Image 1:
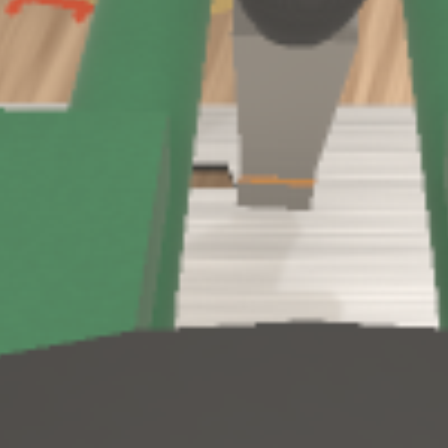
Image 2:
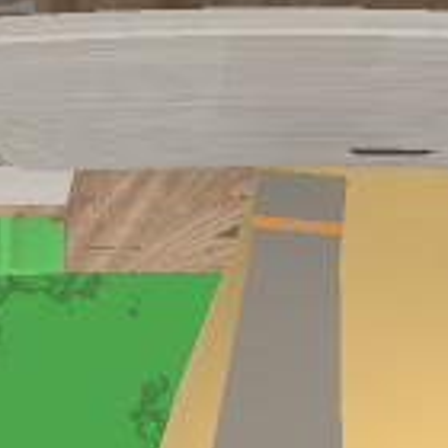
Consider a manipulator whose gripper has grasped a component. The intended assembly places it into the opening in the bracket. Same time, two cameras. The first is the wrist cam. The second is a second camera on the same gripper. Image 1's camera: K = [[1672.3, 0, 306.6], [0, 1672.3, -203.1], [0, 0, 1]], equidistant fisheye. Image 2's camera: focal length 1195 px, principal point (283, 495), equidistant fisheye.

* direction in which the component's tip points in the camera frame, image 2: [0.09, -0.98, -0.16]
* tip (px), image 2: (302, 174)
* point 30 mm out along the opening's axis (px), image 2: (390, 435)
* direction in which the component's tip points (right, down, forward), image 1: [-0.09, 0.79, 0.60]
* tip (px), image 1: (273, 198)
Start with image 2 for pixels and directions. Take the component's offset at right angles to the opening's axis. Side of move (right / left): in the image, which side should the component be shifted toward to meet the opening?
Right
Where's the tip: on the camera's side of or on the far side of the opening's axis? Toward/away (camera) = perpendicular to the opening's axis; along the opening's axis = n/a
camera's side
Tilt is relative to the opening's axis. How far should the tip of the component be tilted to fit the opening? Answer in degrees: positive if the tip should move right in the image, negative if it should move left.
-5°
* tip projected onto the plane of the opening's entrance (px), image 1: (273, 215)
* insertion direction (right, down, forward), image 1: [0.00, 0.78, 0.63]
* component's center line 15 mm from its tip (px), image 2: (289, 322)
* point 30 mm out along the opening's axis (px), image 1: (185, 7)
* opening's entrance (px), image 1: (198, 175)
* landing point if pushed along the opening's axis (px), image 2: (302, 142)
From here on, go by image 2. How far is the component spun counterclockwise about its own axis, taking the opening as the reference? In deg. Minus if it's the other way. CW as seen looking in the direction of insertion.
0
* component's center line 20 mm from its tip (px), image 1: (287, 85)
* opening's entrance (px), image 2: (390, 152)
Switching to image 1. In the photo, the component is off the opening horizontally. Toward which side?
The right side
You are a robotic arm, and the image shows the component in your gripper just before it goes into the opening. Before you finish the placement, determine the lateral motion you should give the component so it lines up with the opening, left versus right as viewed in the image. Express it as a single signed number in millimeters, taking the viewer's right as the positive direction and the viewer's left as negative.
-8.9 mm
